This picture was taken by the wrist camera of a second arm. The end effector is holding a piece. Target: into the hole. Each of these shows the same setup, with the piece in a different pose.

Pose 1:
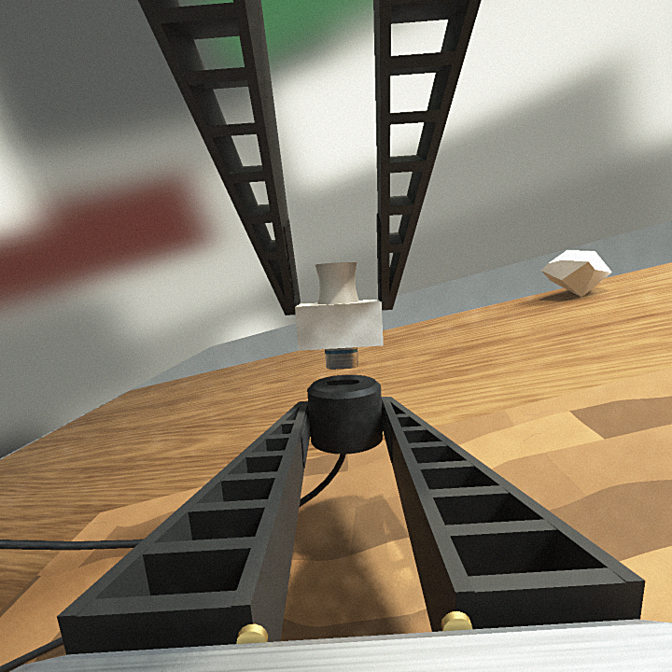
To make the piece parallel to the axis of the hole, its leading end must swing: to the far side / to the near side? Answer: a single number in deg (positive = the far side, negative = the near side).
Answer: 0

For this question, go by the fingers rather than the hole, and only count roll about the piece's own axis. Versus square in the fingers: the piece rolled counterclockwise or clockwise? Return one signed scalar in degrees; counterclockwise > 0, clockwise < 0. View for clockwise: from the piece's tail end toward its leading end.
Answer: +3

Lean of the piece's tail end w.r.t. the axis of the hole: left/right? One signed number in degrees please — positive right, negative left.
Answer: 0

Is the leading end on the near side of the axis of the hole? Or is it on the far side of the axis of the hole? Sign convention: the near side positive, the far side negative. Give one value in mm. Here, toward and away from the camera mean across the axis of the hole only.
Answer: 0

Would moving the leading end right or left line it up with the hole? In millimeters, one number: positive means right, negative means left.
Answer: 0

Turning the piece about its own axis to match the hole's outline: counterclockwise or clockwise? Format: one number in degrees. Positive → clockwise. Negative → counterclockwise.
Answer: 0

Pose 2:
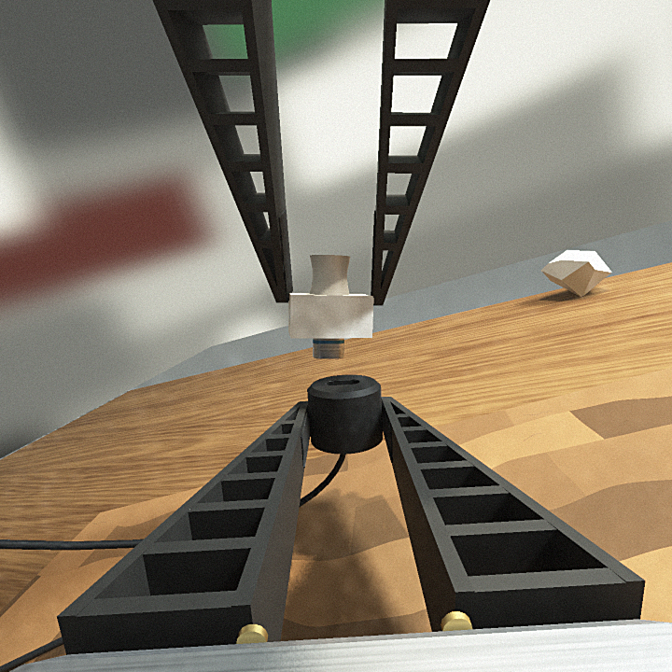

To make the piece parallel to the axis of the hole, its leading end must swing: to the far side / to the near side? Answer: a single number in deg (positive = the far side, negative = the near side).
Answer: 0

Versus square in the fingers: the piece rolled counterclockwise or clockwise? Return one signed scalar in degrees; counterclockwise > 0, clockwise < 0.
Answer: +14

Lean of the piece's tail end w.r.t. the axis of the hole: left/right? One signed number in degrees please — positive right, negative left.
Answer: +4

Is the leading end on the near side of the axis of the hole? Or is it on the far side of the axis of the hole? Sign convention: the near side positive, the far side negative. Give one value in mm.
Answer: -6

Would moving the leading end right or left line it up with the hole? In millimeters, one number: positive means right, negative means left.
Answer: +6

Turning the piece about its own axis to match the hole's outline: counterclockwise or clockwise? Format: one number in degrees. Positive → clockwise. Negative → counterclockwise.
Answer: +11
